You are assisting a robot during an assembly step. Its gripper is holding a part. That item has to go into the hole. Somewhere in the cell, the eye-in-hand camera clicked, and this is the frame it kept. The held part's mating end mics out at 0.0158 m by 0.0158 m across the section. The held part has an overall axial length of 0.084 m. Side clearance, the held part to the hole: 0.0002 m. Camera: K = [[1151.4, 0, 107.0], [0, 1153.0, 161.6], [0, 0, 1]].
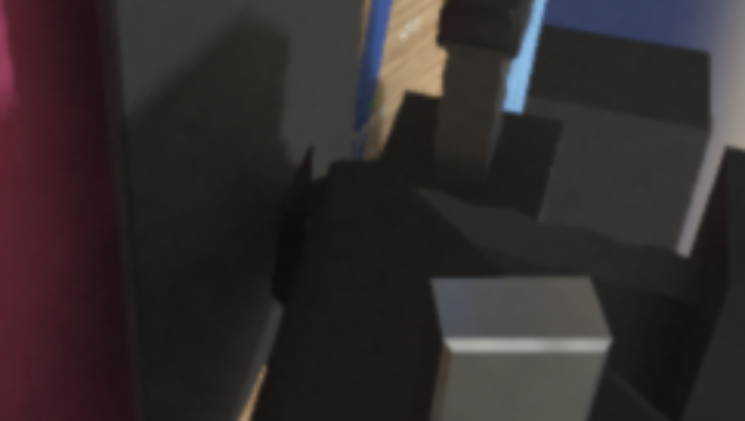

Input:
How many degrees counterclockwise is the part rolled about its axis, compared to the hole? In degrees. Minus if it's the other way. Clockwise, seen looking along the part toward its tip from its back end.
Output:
-14

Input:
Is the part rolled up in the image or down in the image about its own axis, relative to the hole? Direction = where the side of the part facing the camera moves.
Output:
Up

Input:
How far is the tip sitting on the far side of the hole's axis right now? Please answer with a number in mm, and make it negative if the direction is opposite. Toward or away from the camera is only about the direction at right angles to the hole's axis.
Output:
-5.4

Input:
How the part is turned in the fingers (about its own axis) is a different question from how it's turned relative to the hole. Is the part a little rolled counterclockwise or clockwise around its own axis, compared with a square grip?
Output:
Clockwise

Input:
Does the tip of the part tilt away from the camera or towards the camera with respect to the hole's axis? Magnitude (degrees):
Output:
Towards, 1 degree

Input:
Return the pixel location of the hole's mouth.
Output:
x=293, y=218

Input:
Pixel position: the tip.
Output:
x=289, y=237

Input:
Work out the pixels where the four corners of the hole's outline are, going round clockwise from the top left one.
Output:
x=313, y=137, x=309, y=223, x=273, y=298, x=275, y=212

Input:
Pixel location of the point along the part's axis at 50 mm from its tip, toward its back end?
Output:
x=699, y=349

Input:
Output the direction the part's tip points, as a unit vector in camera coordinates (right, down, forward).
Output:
[-0.90, -0.24, 0.35]

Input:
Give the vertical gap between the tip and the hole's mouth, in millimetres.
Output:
1.2 mm

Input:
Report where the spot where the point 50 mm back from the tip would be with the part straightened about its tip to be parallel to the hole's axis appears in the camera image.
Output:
x=701, y=342

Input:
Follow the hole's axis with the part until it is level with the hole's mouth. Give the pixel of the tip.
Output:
x=280, y=235

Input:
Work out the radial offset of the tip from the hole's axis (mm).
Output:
6.0 mm
